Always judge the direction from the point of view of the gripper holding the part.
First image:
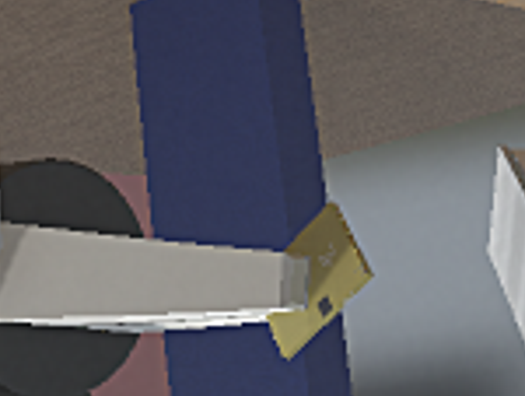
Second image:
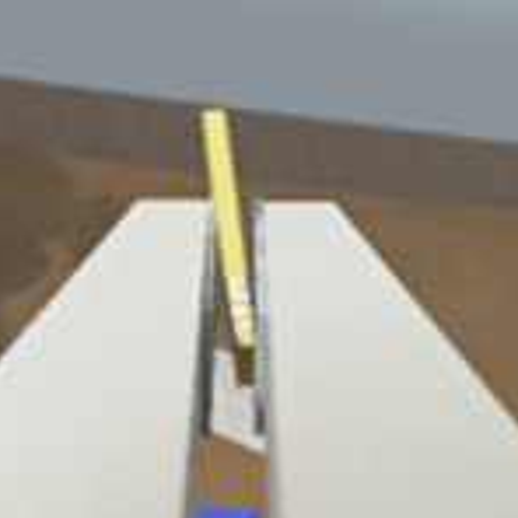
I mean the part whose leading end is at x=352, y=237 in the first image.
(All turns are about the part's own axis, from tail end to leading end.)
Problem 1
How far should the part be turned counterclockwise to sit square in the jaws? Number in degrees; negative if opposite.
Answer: -8.1
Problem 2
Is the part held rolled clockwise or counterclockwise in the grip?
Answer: Counterclockwise
